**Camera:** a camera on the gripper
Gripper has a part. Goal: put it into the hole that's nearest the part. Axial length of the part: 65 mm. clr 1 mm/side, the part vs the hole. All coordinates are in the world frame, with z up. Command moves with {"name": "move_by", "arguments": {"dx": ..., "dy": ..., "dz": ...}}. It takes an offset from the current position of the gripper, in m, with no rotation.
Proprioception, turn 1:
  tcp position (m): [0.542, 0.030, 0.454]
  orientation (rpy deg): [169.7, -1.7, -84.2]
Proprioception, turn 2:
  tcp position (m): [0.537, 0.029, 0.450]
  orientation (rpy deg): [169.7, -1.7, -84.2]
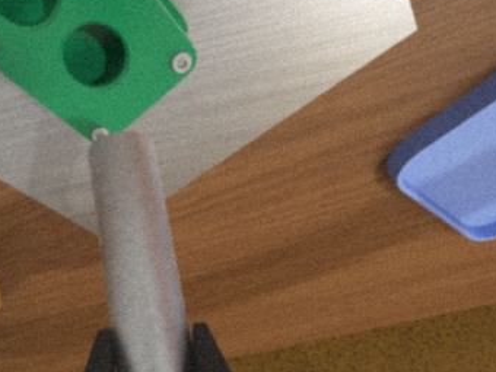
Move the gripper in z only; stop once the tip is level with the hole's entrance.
{"name": "move_by", "arguments": {"dx": 0.000, "dy": 0.000, "dz": -0.039}}

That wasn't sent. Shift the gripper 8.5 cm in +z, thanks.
{"name": "move_by", "arguments": {"dx": 0.000, "dy": 0.000, "dz": 0.085}}
